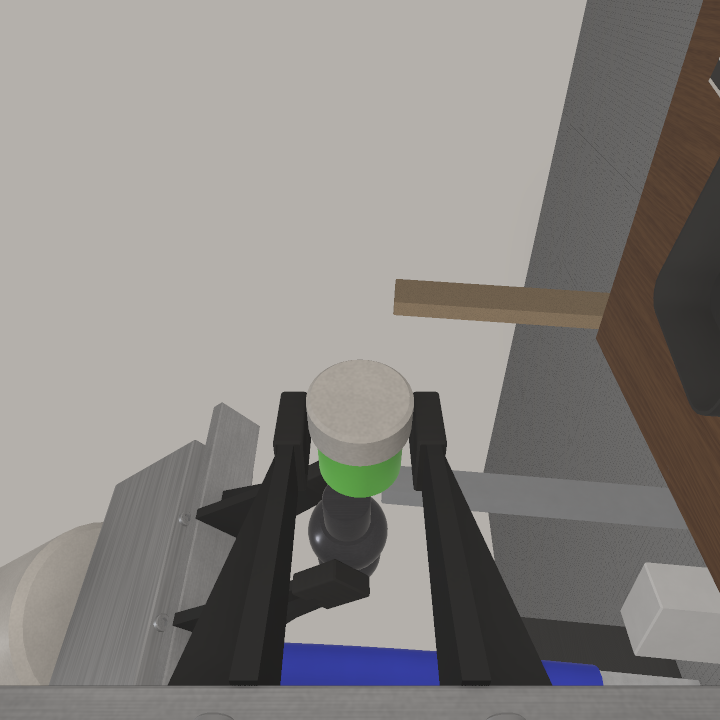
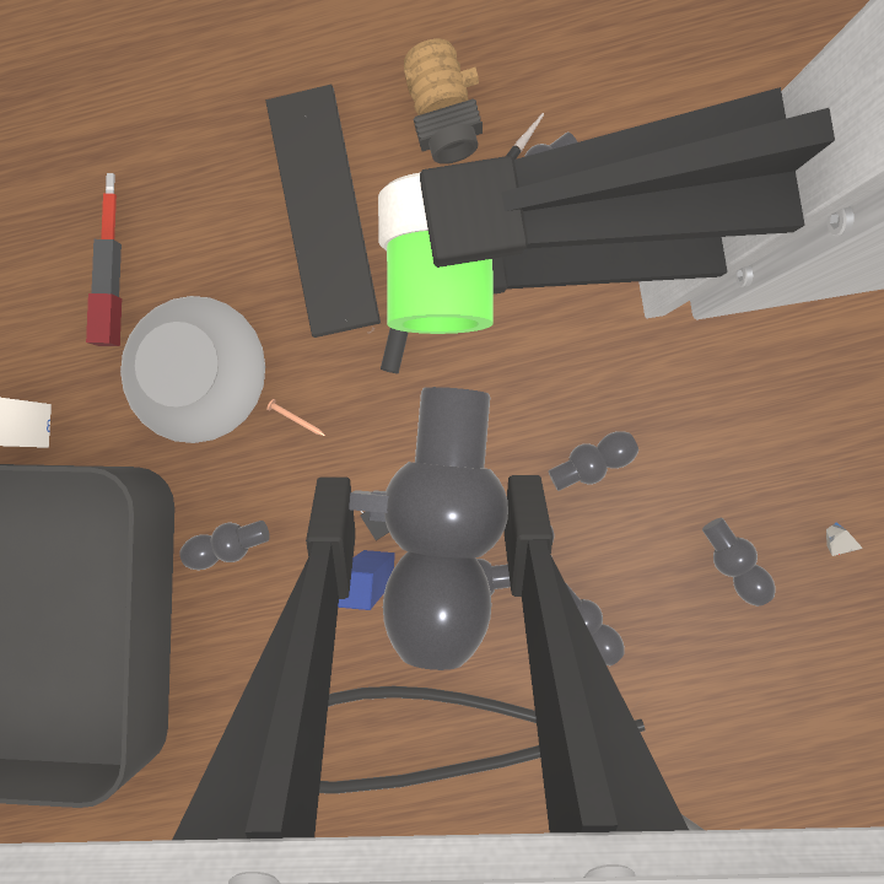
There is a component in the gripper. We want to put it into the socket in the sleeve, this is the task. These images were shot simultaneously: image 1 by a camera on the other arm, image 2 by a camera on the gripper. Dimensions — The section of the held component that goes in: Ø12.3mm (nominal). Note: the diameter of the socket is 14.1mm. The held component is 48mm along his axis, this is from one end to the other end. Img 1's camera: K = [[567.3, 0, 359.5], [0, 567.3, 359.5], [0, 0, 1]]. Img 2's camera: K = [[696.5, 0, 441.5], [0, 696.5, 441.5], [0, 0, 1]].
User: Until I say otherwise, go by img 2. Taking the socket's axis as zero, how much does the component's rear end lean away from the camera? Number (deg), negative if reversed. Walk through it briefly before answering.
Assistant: Tip at (456, 391)
30 mm back along its center line: (441, 560)
If it were straight, that would be at (457, 561)
The difference has a component of 0.1 px closer to the camera
At about 0.87 px/mm, that's 0.1 / 0.87 = 0.1 mm
Its rear end leans asin(0.1 / 30) = 0° that way
=> 0
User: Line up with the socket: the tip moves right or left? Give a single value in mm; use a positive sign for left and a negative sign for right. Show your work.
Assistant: Tip at (456, 391), socket at (440, 324)
Gap along the axis ≈ 12.5 mm
Pushed straight in, it lands at (455, 321)
Its miss has a component of 15.0 px right
Scale that way ≈ 5.56 px/mm
Offset = 15.0 / 5.56 = 2.7 mm
=> 2.7
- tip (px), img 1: (346, 498)
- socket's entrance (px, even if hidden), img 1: (359, 461)
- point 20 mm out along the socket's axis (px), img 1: (359, 503)
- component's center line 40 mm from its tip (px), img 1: (349, 553)
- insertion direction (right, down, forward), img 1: [0.00, -0.69, -0.73]
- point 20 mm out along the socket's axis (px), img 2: (441, 434)
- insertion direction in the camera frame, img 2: [-0.01, -1.00, 0.02]
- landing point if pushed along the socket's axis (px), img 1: (345, 470)
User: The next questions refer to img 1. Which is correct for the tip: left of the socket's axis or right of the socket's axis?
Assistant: left
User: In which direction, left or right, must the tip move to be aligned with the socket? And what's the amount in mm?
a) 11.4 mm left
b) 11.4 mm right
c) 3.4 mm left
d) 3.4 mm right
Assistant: d
